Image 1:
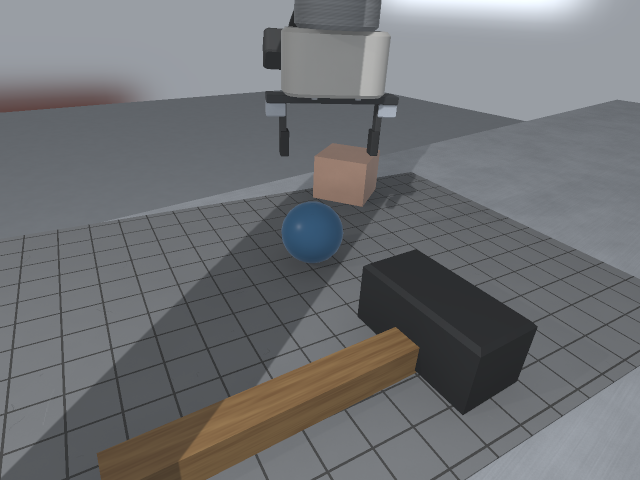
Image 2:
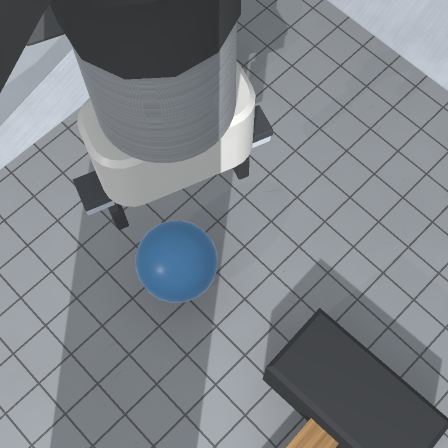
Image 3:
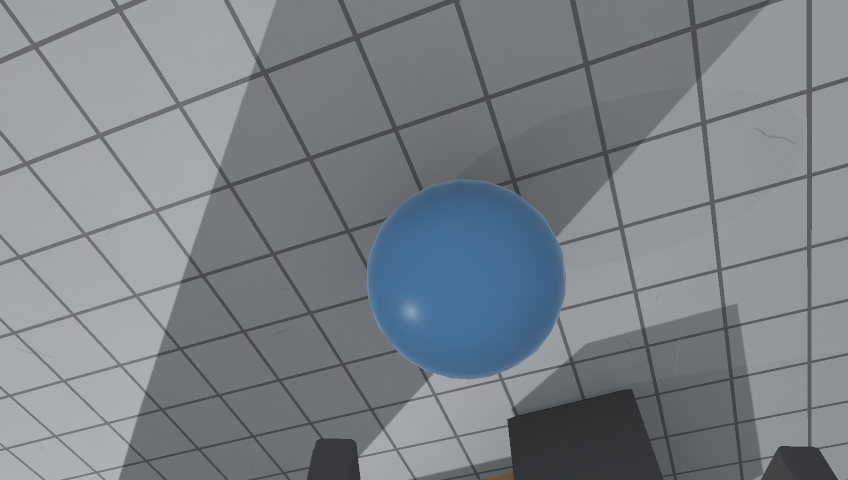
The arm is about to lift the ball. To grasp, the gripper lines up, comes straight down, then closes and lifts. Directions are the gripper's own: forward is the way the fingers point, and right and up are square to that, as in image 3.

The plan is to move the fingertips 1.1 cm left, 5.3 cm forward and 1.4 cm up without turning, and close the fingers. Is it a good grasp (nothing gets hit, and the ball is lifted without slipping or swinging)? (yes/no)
no
